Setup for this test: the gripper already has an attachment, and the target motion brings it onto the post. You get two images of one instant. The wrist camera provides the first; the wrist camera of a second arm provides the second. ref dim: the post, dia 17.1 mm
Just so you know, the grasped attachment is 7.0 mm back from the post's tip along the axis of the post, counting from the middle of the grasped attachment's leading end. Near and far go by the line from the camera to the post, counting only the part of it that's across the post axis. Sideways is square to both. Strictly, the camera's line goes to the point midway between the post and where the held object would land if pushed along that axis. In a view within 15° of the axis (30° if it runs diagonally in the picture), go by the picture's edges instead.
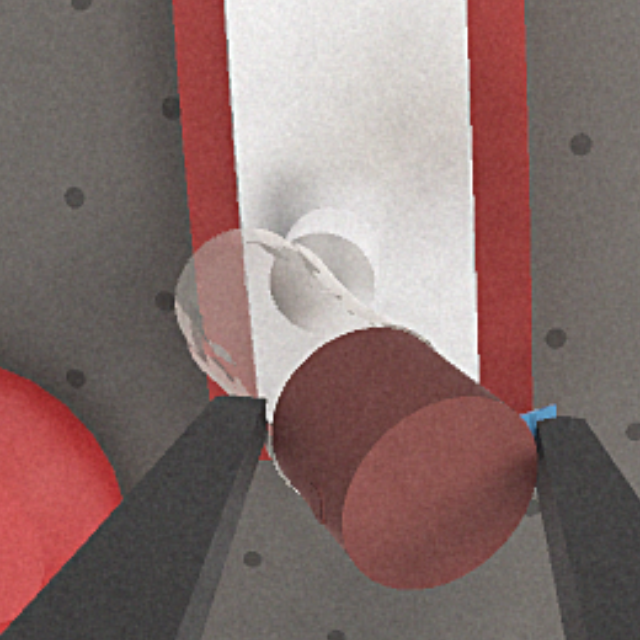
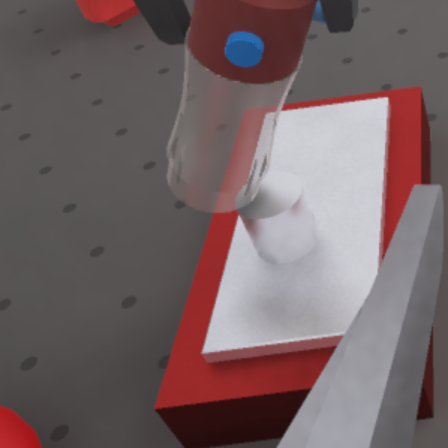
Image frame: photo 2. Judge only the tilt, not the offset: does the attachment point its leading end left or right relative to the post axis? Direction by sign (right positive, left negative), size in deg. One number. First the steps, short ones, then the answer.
Leading end at (214, 178)
50 mm back along its center line: (250, 23)
If it were straight, that would be at (129, 4)
The difference has a component of 101.6 px right
At about 5.09 px/mm, that's 101.6 / 5.09 = 20.0 mm
Its rear end leans asin(20.0 / 50) = 24° that way, so its leading end points left
Final answer: -24
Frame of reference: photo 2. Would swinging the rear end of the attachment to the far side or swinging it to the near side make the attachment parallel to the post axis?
far side
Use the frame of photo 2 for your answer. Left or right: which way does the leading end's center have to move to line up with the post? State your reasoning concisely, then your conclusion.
Leading end at (214, 178), post at (268, 194)
Gap along the axis ≈ 7.0 mm
Pushed straight on, it lands at (224, 198)
Its miss has a component of 42.2 px left
Scale that way ≈ 4.15 px/mm
Offset = 42.2 / 4.15 = 10.2 mm
Final answer: right
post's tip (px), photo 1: (322, 284)
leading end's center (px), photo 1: (242, 295)
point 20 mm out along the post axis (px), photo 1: (307, 327)
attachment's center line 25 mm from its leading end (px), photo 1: (303, 357)
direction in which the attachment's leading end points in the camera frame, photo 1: [-0.47, -0.22, 0.85]
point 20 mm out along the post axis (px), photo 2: (243, 135)
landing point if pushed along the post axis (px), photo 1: (250, 281)
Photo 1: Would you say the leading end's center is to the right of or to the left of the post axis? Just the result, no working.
left
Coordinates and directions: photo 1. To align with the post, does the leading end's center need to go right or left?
right
